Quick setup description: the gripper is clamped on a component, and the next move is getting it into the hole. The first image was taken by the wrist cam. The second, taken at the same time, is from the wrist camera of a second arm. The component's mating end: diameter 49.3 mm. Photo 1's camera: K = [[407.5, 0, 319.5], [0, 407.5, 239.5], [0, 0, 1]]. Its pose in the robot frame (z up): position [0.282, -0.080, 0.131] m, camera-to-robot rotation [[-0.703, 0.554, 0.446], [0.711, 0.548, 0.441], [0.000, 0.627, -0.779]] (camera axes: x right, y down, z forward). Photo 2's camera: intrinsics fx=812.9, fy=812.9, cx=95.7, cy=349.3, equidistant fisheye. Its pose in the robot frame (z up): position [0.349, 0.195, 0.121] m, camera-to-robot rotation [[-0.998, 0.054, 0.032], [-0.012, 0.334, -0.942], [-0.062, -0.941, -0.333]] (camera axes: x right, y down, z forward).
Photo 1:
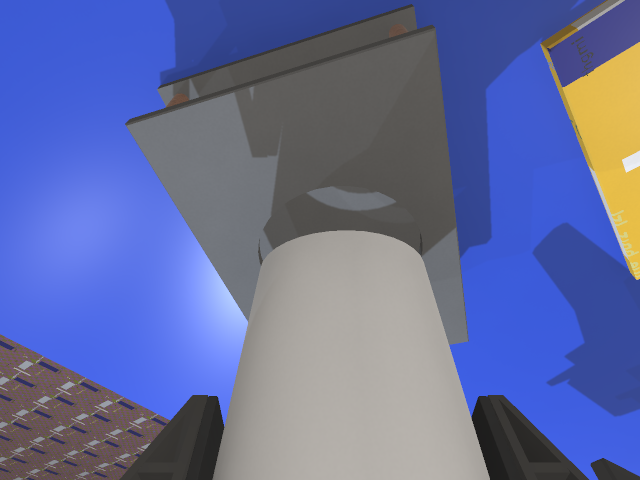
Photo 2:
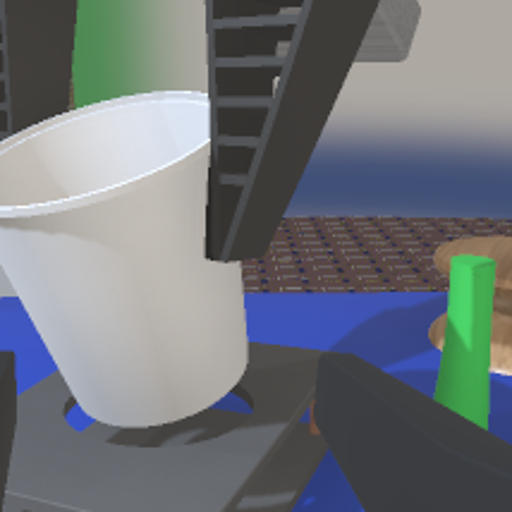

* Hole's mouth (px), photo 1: (340, 256)
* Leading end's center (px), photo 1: (341, 275)
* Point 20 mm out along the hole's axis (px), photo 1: (342, 301)
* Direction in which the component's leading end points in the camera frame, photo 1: [0.00, -0.84, 0.54]
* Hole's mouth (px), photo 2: (158, 404)
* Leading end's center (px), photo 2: (160, 368)
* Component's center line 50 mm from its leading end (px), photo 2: (110, 206)
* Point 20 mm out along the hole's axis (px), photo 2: (155, 336)
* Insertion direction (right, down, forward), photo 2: [0.06, 0.94, 0.33]
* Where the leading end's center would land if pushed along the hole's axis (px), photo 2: (161, 403)
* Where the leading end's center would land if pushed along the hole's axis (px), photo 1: (340, 253)

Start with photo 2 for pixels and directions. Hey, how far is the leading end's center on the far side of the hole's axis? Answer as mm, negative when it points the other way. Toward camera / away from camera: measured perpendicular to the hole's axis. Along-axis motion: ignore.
1

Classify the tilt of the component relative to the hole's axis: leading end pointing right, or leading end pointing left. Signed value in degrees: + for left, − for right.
-12

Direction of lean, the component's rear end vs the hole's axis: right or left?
Left

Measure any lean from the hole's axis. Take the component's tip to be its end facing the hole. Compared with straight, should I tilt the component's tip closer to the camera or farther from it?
Closer to the camera.
